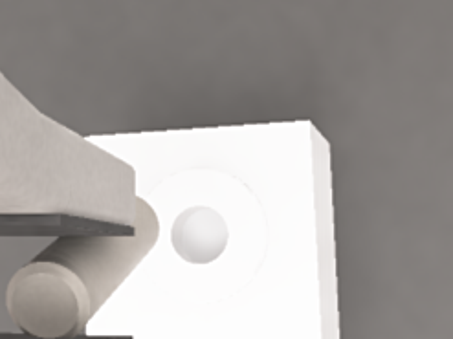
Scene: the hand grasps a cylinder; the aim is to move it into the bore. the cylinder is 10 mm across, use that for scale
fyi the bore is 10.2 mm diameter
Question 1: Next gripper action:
Swing the cylinder's back end 18° up in the image, pivoting on its tip. Move the cylinder 4 mm right. Then push it straight in.
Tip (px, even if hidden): (128, 224)
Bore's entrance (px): (199, 235)
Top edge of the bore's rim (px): (199, 205)
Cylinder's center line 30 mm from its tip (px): (63, 288)
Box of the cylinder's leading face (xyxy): [101, 198, 154, 250]
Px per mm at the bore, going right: 5.8
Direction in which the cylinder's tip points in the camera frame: [0.10, -0.32, 0.94]
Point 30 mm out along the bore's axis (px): (152, 225)

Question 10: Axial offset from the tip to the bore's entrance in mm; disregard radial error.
Hard to tell from nearly end-on: about 25 to 45 mm. A look from the side would settle it.
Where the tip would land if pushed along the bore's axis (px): (177, 234)
